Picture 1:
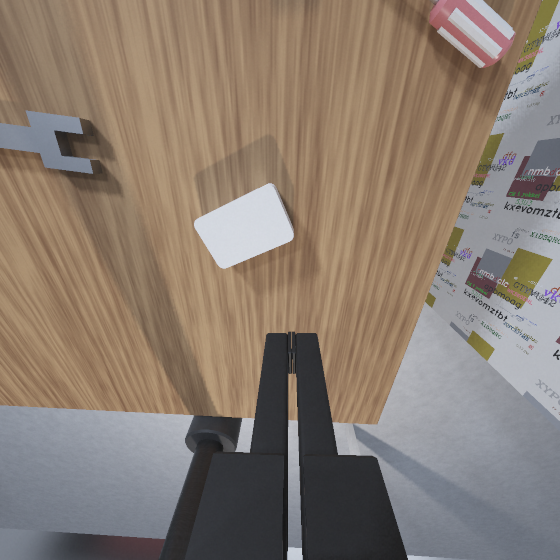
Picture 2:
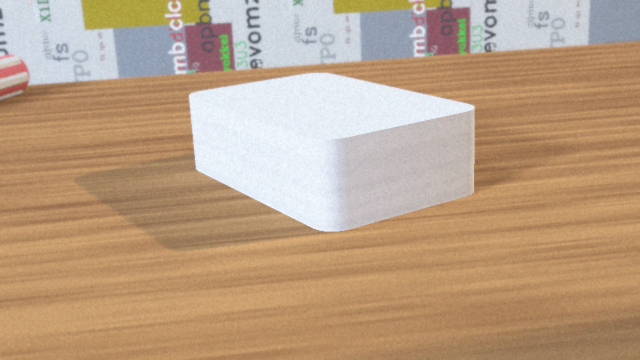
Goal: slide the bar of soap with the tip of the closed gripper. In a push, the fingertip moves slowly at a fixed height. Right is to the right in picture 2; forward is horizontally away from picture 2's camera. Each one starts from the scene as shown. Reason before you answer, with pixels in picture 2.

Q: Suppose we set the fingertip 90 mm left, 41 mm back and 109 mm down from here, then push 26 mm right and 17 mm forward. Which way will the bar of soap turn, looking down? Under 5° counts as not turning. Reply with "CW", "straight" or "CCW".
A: Center of mass: (323, 139)
Path: (143, 159) to (236, 140)
Looking along the push, its line passes 37 mm left of the center of mass.
Pushing on the left turns it clockwise.
Answer: CW

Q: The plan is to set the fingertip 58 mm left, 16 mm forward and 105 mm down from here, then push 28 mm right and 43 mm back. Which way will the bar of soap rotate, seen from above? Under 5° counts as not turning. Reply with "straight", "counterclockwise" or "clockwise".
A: Center of mass: (323, 139)
Path: (263, 102) to (341, 127)
Looking along the push, its line passes 17 mm left of the center of mass.
Pushing on the left turns it clockwise.
Answer: clockwise

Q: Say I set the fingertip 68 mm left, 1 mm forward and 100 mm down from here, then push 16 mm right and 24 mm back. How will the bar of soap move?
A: Center of mass: (323, 139)
Path: (228, 98) to (270, 111)
The line of the push goes through the center of mass.
That leaves almost no lever to turn it.
Answer: It slides along with almost no turn.

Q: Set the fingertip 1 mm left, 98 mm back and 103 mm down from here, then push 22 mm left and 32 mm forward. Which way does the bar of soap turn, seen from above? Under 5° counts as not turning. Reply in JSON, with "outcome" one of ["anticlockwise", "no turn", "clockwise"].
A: Center of mass: (323, 139)
Path: (470, 185) to (367, 152)
The line of the push goes through the center of mass.
That leaves almost no lever to turn it.
Answer: {"outcome": "no turn"}
